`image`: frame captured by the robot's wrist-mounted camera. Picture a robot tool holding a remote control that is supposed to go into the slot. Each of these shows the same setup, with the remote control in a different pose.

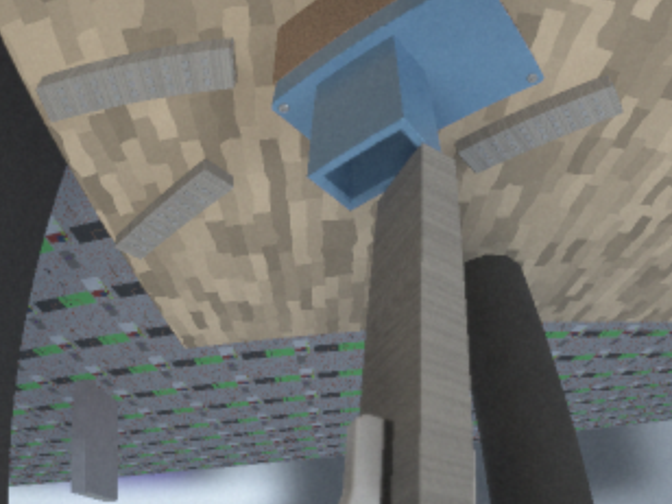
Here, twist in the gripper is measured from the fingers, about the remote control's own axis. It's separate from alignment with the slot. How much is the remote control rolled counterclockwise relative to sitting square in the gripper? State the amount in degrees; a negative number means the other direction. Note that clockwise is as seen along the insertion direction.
0
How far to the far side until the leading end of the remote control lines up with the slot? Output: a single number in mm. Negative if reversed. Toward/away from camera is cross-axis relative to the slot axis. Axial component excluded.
-5
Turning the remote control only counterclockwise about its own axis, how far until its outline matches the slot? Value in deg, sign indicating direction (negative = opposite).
-25
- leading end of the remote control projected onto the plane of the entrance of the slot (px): (414, 175)

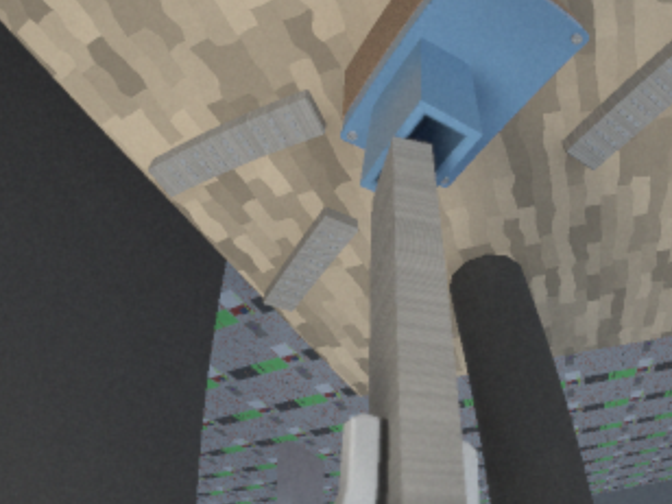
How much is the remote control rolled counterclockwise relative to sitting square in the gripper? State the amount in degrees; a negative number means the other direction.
15
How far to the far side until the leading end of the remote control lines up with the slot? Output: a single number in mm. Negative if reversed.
-5
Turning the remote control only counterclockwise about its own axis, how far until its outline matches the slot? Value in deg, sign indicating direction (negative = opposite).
-15
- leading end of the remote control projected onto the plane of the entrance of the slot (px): (399, 171)

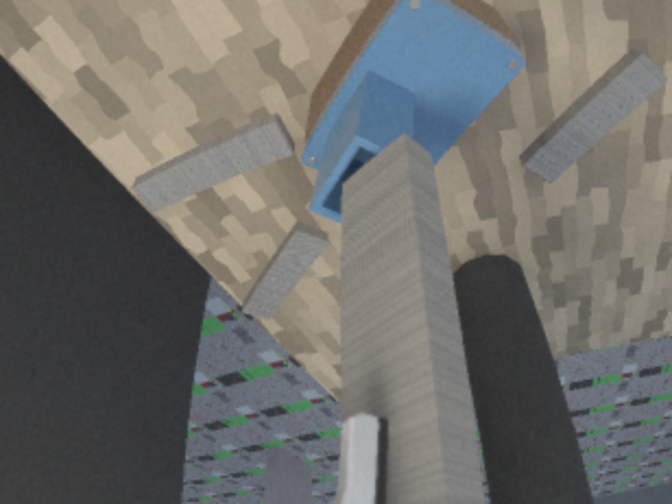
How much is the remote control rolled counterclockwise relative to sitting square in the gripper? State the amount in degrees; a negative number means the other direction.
-15
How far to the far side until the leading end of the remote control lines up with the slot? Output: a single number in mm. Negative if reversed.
20
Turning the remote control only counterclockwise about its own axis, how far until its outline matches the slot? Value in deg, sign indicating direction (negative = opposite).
14
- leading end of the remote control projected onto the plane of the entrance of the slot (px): (387, 150)

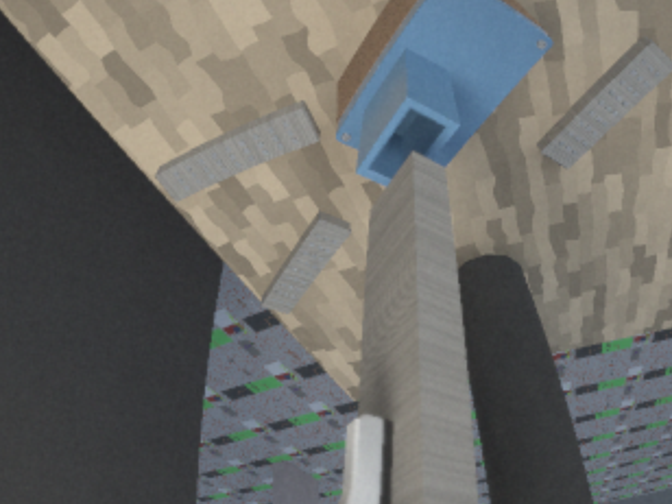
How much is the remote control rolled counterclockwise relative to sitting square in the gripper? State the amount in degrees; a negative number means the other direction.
0
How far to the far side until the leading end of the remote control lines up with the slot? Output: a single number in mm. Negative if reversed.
0
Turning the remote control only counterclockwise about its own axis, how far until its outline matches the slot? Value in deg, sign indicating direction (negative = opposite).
0
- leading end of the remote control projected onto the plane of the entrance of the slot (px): (405, 149)

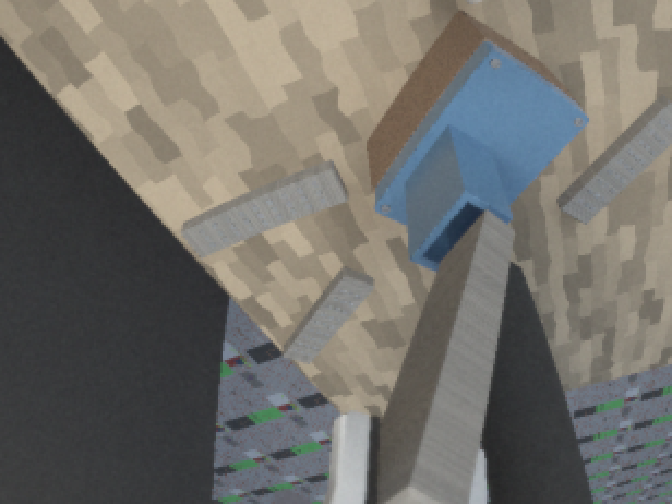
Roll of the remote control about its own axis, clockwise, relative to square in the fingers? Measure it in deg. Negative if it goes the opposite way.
0
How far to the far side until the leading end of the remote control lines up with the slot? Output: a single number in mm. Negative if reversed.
6
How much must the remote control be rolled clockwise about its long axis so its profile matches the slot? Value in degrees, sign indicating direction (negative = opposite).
0
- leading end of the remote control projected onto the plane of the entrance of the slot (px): (472, 225)
